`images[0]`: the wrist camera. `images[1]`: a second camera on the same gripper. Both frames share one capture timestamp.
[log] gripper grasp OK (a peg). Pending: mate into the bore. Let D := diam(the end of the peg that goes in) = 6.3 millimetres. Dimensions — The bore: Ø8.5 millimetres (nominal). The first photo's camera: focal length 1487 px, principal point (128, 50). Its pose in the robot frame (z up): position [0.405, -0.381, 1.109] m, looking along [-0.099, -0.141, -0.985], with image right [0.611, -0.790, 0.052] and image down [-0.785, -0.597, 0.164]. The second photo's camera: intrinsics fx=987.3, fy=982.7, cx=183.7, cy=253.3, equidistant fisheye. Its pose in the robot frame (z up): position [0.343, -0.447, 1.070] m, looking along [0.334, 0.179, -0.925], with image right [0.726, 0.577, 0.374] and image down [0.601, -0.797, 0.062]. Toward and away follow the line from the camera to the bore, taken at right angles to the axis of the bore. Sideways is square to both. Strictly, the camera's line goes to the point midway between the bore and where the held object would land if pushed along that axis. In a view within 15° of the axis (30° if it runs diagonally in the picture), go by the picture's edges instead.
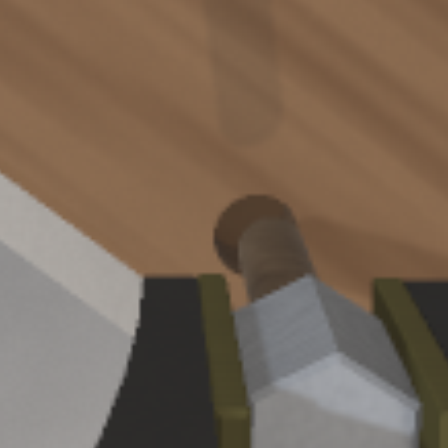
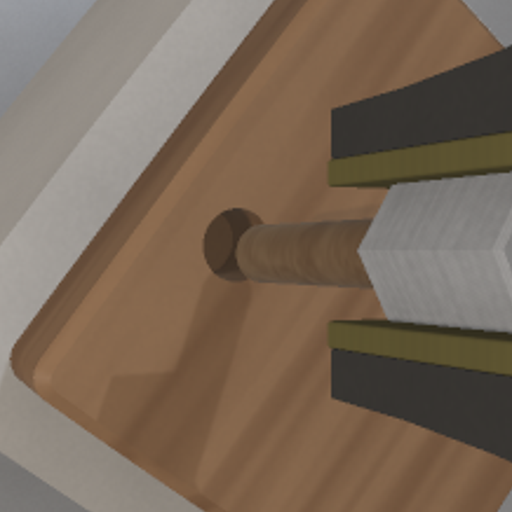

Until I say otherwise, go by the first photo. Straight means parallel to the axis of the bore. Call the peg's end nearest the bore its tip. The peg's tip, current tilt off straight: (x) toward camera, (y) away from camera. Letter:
y
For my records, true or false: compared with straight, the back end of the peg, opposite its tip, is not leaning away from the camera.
True
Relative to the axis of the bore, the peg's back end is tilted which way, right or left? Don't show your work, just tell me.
Left
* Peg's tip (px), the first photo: (271, 249)
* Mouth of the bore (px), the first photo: (256, 236)
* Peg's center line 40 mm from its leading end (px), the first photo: (321, 414)
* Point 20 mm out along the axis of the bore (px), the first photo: (288, 304)
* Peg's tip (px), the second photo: (262, 253)
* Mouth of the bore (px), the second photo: (237, 245)
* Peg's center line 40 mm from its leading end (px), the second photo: (508, 253)
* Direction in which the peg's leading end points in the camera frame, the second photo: [-0.39, 0.00, 0.92]
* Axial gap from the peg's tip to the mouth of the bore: 5.7 mm
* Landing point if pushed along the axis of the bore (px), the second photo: (240, 250)
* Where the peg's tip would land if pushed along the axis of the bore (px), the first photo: (263, 232)
